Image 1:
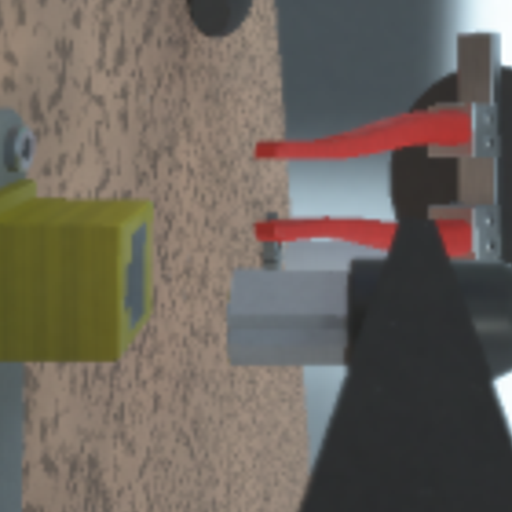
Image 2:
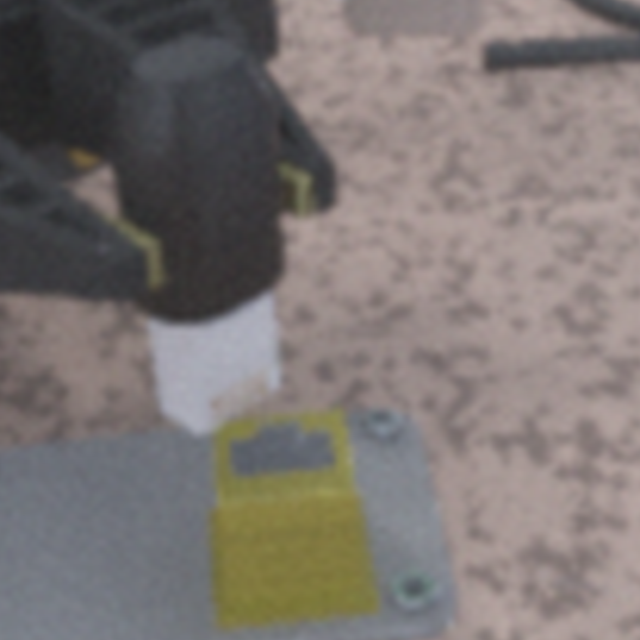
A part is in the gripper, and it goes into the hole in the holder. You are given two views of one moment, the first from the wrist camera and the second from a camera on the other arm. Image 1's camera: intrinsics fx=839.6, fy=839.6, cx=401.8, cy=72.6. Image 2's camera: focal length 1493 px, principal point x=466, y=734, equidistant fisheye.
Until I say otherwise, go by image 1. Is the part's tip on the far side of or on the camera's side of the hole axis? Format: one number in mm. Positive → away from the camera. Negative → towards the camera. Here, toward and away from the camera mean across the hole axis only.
5.4
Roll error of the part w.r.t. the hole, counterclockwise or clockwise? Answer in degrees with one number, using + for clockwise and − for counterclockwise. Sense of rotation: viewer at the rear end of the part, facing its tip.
-39.0
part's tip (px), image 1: x=232, y=316
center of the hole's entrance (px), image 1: x=137, y=275
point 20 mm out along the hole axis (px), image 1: x=298, y=278
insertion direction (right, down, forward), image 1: [-1.00, -0.03, -0.06]
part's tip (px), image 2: x=221, y=400
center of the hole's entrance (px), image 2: x=282, y=453
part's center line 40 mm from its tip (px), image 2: x=188, y=67
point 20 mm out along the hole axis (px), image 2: x=271, y=310
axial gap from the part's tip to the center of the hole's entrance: 11.4 mm
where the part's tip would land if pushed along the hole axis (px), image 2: x=229, y=479
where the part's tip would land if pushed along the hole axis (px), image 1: x=144, y=315
